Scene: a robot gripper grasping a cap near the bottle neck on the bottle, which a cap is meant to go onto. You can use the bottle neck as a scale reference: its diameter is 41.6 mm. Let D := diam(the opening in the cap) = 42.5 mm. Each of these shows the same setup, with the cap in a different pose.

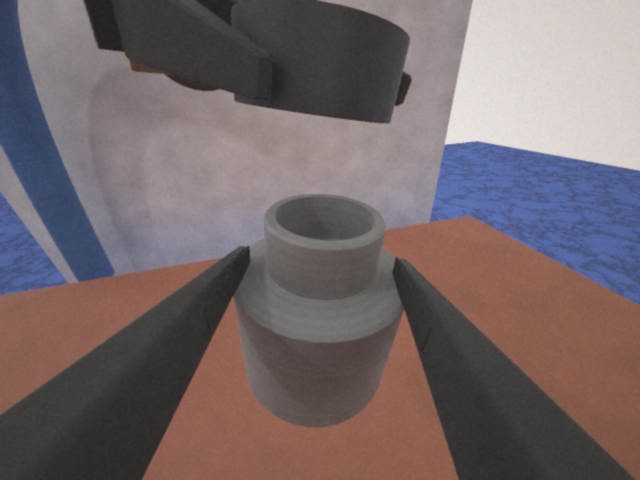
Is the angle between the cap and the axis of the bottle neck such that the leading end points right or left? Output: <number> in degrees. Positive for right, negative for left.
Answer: -4
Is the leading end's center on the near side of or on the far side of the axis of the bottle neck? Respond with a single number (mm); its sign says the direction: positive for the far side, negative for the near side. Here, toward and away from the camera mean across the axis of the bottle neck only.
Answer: 8.9
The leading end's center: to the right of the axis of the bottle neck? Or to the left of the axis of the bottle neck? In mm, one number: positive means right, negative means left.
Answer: -5.5
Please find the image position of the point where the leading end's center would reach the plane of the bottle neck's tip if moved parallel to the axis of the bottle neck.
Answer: (310, 203)

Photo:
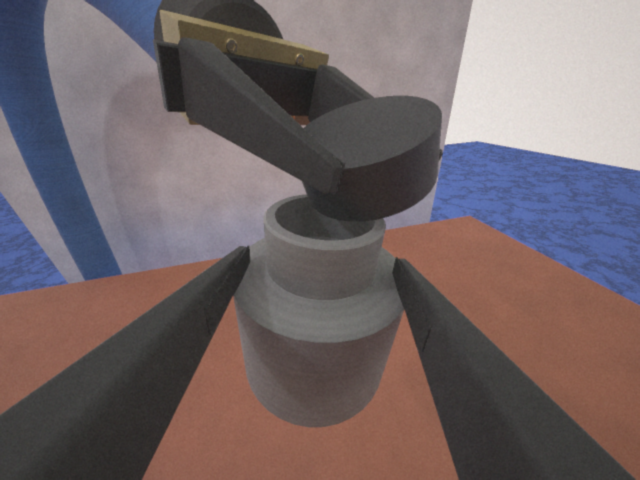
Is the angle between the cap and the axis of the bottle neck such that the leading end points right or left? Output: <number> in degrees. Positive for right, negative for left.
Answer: 17
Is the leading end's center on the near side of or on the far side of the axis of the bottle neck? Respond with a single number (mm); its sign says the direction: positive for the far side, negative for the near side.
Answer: 15.2
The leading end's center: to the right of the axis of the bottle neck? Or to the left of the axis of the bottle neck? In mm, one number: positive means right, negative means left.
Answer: 13.5
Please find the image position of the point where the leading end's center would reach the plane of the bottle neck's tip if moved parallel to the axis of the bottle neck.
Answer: (364, 202)

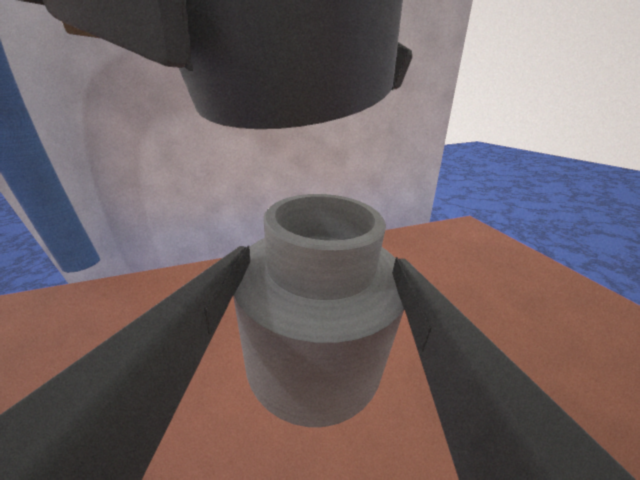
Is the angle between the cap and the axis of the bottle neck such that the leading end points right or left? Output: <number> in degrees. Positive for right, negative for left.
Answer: 8
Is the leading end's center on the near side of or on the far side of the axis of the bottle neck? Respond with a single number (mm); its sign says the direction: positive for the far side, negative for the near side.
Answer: -5.6
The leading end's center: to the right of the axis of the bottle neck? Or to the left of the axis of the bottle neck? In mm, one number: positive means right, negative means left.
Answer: -10.4
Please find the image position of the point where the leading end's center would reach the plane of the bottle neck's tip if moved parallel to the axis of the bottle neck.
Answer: (293, 220)

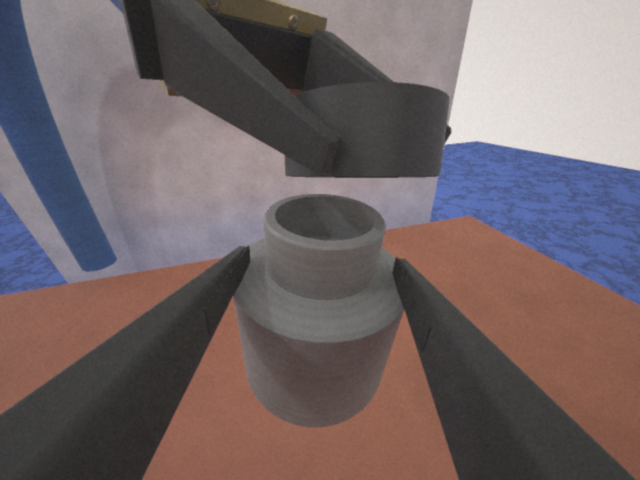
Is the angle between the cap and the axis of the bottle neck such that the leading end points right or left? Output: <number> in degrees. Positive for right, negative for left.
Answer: 5
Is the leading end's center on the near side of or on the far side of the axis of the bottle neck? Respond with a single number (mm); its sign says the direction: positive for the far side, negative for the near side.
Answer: 2.3
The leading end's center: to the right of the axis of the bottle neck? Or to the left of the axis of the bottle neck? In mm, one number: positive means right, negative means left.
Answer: 9.8
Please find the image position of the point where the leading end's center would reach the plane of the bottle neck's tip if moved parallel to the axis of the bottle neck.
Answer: (353, 214)

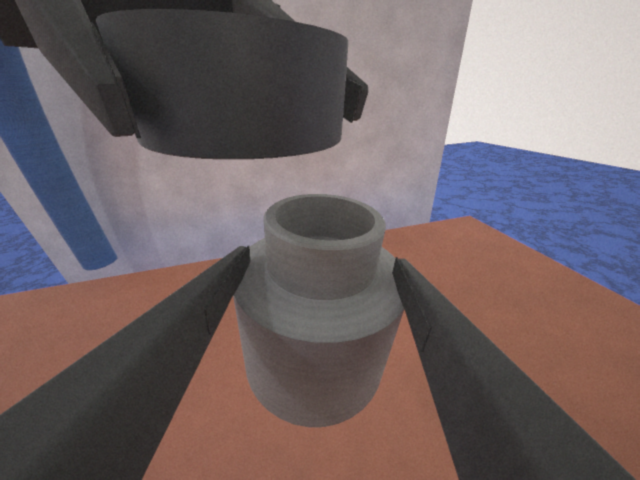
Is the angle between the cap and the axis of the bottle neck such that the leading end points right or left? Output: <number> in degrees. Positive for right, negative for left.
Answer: 2
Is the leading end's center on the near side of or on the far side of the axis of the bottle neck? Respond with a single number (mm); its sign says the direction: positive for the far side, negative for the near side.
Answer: -7.8
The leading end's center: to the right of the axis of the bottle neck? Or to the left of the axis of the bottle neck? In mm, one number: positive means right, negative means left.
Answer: -22.2
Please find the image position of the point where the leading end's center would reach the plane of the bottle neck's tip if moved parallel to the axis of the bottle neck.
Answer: (256, 224)

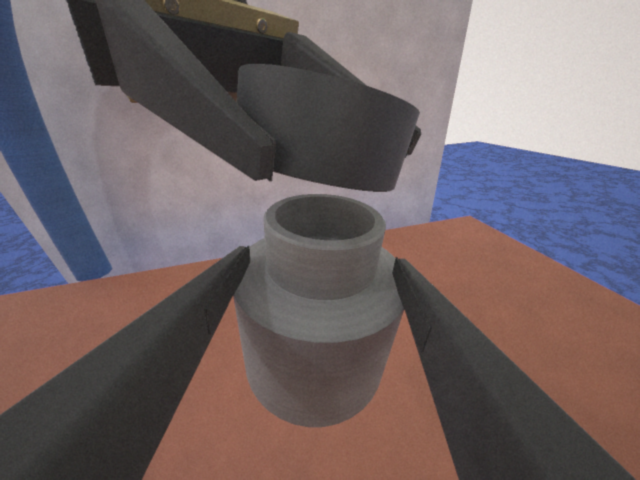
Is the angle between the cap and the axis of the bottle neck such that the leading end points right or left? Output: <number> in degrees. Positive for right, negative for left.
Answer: -9
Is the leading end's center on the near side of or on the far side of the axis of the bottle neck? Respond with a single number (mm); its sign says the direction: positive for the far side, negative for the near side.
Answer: -3.3
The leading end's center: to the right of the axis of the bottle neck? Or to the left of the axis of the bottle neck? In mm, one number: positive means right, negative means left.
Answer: -3.8
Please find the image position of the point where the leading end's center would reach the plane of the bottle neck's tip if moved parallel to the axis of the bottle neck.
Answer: (313, 218)

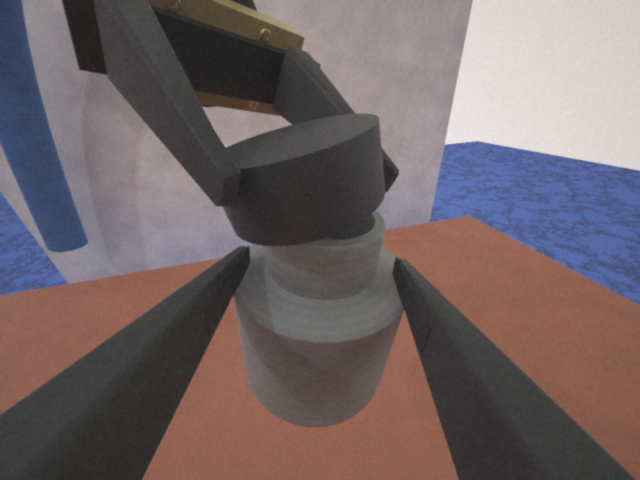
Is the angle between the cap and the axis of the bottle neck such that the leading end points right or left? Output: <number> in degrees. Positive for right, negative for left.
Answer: 16
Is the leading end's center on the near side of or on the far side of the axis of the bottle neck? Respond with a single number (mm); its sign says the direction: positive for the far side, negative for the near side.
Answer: -5.4
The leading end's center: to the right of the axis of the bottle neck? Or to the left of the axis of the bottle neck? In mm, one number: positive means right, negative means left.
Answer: -6.0
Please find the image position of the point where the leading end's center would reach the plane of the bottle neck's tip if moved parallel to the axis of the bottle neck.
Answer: (306, 220)

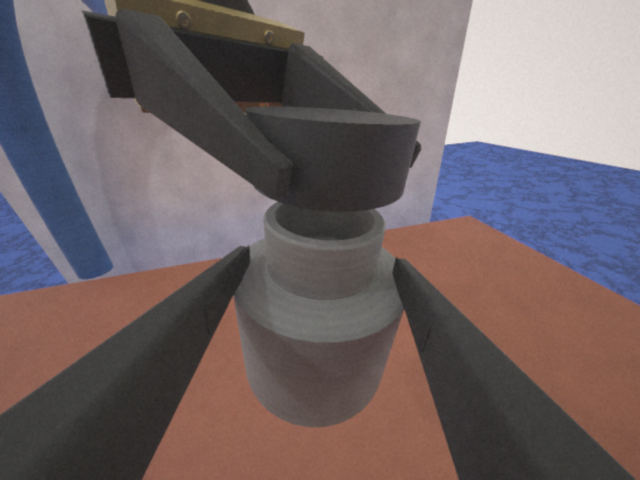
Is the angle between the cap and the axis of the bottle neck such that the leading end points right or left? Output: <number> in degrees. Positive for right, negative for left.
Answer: 0
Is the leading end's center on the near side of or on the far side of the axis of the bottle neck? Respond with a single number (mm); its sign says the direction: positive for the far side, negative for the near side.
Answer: 0.0
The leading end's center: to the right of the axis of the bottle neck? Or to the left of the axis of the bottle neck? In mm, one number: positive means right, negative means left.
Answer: 0.0
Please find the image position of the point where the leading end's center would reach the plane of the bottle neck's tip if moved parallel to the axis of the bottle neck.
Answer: (325, 214)
